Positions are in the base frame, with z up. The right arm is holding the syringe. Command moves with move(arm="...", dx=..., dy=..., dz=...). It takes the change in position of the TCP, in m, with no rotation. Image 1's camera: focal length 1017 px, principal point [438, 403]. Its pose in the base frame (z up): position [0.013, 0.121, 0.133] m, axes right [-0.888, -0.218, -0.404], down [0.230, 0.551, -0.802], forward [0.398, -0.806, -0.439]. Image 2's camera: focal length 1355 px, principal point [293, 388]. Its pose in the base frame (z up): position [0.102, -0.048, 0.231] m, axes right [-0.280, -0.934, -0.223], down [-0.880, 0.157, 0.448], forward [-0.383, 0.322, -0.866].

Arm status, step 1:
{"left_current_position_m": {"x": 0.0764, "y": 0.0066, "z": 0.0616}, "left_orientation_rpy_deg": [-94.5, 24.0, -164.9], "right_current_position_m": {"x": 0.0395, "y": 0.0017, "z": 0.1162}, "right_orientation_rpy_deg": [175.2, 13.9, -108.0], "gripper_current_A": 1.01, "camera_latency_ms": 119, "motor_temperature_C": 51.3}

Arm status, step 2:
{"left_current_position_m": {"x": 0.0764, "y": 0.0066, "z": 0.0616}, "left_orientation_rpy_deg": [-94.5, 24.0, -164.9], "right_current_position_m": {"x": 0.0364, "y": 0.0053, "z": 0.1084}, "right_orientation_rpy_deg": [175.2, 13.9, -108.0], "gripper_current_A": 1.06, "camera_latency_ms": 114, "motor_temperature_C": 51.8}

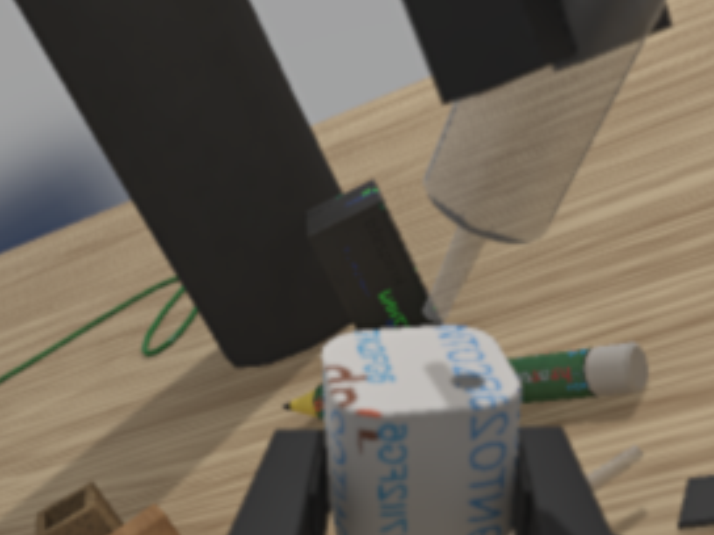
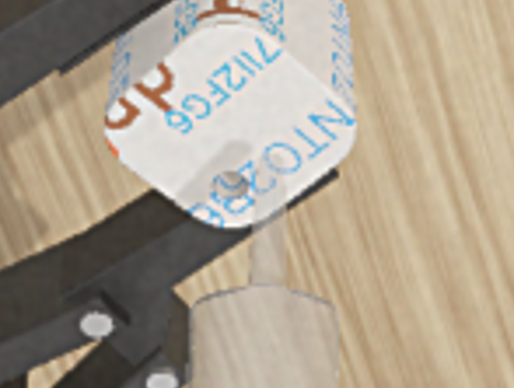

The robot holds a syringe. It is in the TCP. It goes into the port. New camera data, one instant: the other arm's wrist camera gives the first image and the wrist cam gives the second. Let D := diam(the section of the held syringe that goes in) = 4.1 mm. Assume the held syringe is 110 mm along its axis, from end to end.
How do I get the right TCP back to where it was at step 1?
move(arm="right", dx=0.0031, dy=-0.0036, dz=0.0078)
